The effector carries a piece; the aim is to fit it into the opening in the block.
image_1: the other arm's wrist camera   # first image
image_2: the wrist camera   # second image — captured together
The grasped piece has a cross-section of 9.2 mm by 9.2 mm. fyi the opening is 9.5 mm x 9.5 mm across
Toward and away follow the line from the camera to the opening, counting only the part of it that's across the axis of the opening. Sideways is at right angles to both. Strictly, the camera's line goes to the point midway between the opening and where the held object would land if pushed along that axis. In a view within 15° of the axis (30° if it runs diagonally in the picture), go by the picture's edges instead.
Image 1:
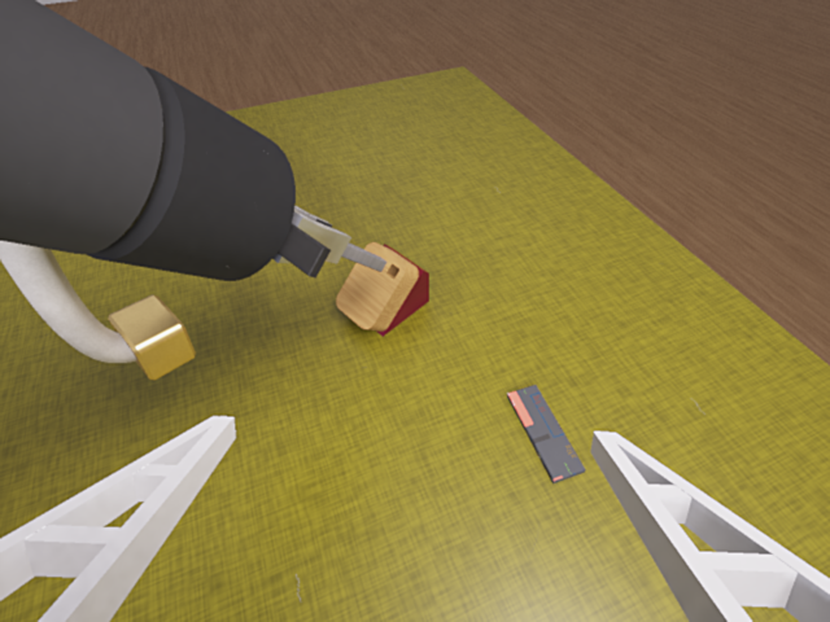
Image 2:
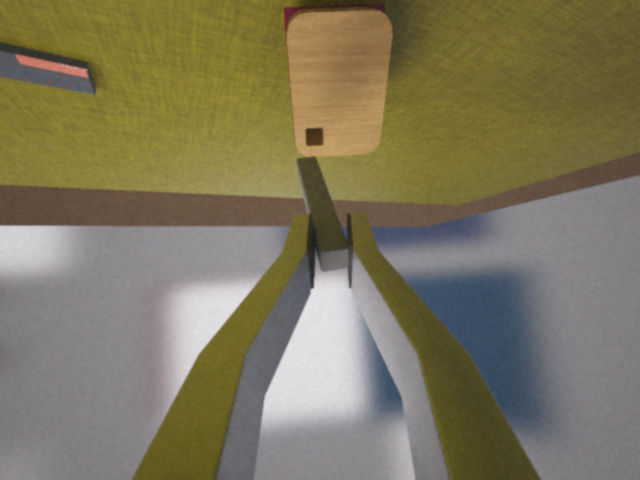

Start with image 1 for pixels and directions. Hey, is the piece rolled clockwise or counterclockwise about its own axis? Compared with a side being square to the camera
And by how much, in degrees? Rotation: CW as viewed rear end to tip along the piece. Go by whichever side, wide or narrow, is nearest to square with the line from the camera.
Can't tell exactly from this view: probably between 32 deg clockwise and 1 deg clockwise. I'd look again from closer, or from another side.
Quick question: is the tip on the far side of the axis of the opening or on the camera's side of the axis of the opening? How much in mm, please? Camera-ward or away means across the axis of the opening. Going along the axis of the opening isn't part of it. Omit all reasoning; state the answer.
Camera's side, 5.7 mm
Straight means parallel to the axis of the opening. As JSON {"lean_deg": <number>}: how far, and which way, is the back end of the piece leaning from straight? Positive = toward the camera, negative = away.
{"lean_deg": -6}
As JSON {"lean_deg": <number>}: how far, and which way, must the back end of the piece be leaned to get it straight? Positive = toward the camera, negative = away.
{"lean_deg": 6}
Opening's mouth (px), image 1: [392, 271]
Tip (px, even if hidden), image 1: [380, 264]
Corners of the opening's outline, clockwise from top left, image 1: [391, 263], [400, 269], [393, 279], [385, 273]
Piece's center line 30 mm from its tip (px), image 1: [353, 253]
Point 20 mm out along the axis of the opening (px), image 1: [378, 266]
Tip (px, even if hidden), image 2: [307, 165]
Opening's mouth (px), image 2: [314, 137]
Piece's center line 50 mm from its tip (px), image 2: [327, 234]
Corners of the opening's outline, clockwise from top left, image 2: [305, 128], [323, 127], [323, 145], [306, 146]
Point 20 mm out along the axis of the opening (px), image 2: [317, 153]
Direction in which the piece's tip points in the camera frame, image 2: [-0.17, -0.65, 0.74]
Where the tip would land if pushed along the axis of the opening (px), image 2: [305, 142]
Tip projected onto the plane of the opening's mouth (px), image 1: [399, 271]
